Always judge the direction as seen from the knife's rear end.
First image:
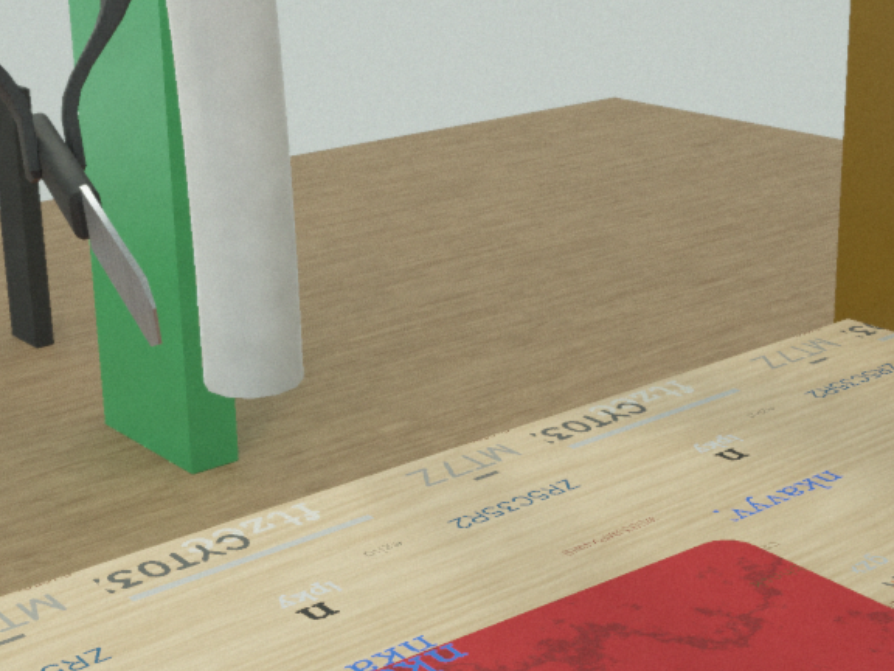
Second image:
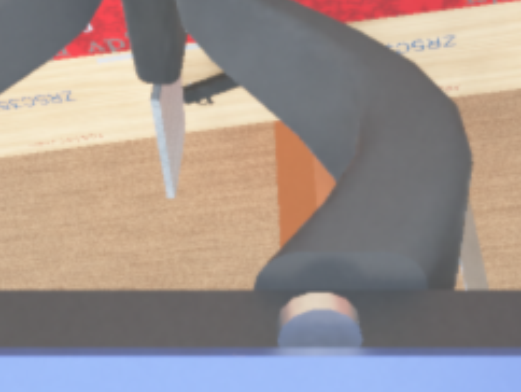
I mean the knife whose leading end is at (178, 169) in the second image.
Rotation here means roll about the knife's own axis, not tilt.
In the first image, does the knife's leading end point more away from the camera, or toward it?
Toward

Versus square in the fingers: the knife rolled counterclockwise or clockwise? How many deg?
7° clockwise

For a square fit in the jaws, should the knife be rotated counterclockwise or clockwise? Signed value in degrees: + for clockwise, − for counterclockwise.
-7
